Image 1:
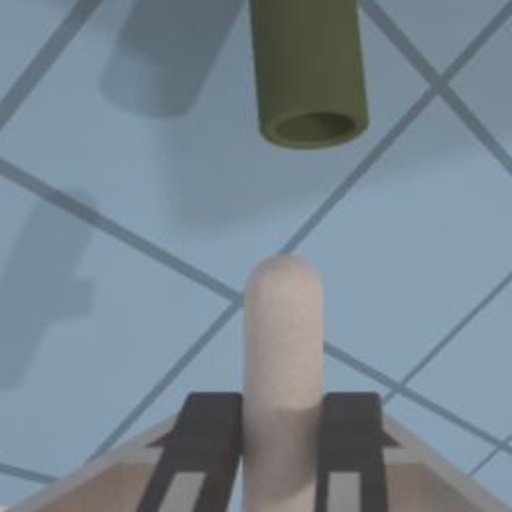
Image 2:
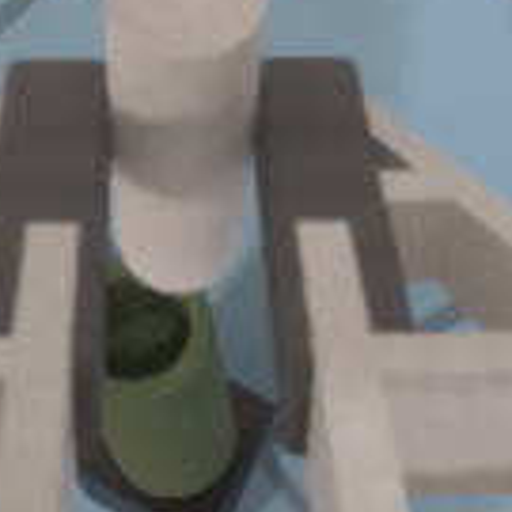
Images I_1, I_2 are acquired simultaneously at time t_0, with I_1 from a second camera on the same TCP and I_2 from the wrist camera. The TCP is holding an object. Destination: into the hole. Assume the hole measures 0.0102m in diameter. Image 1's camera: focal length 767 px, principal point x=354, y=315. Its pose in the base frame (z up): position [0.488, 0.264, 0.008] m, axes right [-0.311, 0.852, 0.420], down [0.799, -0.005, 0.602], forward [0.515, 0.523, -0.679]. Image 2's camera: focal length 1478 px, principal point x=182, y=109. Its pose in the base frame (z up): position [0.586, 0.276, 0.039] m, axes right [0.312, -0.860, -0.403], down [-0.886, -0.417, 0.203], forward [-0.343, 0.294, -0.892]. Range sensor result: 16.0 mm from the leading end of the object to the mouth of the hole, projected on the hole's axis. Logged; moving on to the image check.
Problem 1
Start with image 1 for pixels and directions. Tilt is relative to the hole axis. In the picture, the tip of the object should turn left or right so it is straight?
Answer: left

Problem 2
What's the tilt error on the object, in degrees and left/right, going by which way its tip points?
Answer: 5° right

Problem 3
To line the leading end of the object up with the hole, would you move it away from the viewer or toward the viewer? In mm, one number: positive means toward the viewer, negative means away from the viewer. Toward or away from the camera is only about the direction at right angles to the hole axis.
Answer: 0

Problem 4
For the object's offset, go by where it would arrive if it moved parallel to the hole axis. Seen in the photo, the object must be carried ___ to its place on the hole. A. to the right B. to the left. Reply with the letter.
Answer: A

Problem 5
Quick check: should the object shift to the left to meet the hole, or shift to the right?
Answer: It should shift to the right.

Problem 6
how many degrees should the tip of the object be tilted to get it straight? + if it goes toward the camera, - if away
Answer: -5°

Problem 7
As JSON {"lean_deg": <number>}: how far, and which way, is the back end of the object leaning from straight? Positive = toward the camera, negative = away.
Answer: {"lean_deg": -5}
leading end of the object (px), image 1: x=283, y=255
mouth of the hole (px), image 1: x=314, y=130
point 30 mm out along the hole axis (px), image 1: x=336, y=361
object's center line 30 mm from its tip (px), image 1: x=282, y=497
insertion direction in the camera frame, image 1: [-0.10, -0.98, 0.15]
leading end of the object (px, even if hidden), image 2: x=179, y=257
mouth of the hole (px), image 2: x=135, y=325
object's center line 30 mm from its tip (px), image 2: x=183, y=51
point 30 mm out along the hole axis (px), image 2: x=89, y=191
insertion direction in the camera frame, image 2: [0.08, 0.45, 0.89]
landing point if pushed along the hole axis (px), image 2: x=193, y=321
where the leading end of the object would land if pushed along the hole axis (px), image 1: x=273, y=134

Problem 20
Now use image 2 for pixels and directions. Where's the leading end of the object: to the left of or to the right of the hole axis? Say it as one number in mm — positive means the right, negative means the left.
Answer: 5
